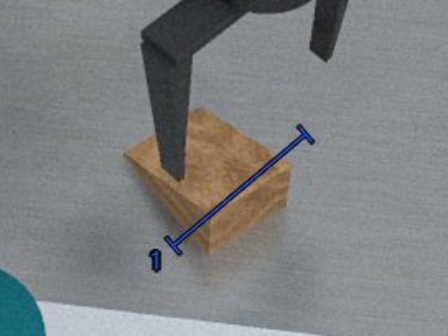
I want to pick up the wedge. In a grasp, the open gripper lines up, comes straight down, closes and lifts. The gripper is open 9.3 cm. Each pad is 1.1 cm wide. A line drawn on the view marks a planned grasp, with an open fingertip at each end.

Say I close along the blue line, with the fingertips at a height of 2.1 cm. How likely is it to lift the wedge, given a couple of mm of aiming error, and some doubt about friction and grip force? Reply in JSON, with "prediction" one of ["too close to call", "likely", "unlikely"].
{"prediction": "likely"}
